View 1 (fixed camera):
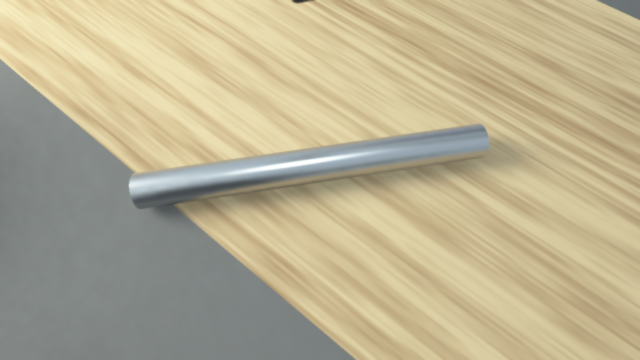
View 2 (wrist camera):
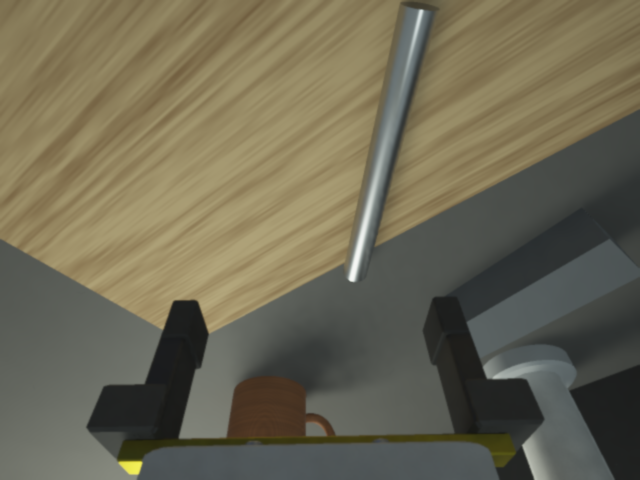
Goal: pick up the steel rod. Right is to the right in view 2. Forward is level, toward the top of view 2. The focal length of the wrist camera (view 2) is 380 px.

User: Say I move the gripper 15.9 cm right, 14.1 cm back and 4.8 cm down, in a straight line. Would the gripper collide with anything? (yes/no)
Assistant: no

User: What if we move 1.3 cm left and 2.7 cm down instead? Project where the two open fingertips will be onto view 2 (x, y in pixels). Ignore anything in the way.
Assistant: [187, 268] and [383, 265]

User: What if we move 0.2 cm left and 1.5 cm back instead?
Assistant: [206, 339] and [415, 336]

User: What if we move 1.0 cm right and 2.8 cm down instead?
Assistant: [241, 265] and [435, 263]

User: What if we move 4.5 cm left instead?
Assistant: [87, 319] and [311, 316]

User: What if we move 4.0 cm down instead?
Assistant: [222, 247] and [407, 245]

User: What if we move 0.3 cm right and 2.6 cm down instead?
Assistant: [224, 268] and [421, 266]

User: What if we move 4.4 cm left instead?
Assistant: [91, 319] and [315, 316]
